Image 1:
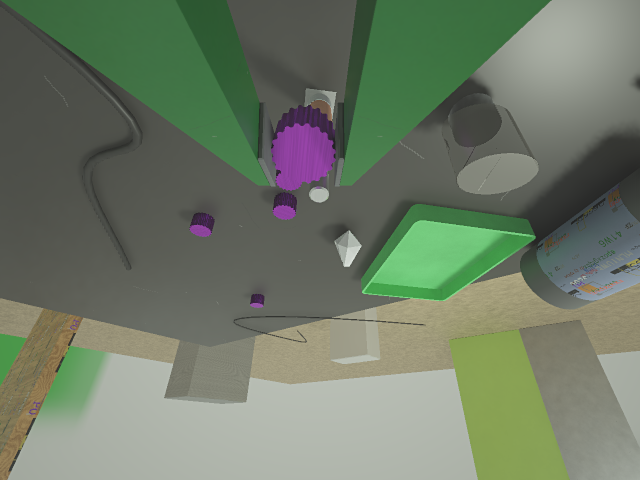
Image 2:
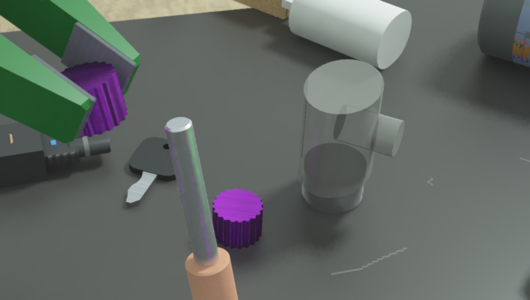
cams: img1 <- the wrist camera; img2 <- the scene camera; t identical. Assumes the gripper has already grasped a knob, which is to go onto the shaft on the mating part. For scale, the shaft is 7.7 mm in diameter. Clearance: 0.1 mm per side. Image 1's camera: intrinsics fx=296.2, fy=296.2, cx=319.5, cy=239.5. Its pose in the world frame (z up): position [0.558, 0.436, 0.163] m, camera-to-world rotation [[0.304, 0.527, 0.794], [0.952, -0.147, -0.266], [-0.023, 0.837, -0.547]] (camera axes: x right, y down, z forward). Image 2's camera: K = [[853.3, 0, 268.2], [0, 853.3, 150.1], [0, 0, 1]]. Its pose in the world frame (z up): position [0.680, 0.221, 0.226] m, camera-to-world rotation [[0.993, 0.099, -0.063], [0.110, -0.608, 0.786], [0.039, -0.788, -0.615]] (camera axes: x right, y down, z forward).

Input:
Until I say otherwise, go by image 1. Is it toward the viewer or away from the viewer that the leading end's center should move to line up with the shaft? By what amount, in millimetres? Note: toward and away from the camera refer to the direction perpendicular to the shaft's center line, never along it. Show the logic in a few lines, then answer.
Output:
Image 1: leading end at x=305, y=135, shaft at x=319, y=195
Image 2: leading end at x=95, y=119, shaft at x=177, y=123
Let g be the gap along the axis, d the offset away from image 1's camera, and s the offset to the right in image 1
s ≈ -5.3 mm
In image 1 it looks -19.4 mm out along the axis: 0.61 g + 0.79 d + 0.03 s = -19.4
In image 2 it looks 5.7 mm out along the axis: 0.87 g - 0.3 d + 0.38 s = 5.7
Solving: g = 0.4 mm, d = -24.6 mm
=> Away, 24.6 mm
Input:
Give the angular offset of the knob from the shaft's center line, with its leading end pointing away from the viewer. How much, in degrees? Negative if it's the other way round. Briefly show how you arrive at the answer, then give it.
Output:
Leading end at x=305, y=135
10 mm back along its center line: x=303, y=149
If it were straight, that would be at x=304, y=150
The difference has a component of 1.0 px toward the viewer
At about 3.05 px/mm, that's 1.0 / 3.05 = 0.3 mm
Its back end leans asin(0.3 / 10) = 2° that way, so its leading end points away from the viewer
=> 2
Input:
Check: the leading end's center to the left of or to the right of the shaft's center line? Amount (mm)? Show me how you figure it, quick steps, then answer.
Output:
Leading end at x=305, y=135, shaft at x=319, y=195
Gap along the axis ≈ 0.5 mm
Pushed straight on, it lands at x=305, y=134
Its miss has a component of 15.0 px to the left
Scale that way ≈ 2.82 px/mm
Offset = 15.0 / 2.82 = 5.3 mm
=> Left, 5.3 mm
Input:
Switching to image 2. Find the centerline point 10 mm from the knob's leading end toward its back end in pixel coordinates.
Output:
x=85, y=88
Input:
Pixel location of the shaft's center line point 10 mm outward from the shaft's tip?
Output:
x=171, y=91
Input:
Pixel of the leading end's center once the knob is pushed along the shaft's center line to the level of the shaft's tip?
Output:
x=95, y=121
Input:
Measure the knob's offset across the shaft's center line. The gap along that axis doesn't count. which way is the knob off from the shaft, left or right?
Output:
left
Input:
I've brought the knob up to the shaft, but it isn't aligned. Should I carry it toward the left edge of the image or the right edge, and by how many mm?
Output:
The right edge, 22.1 mm
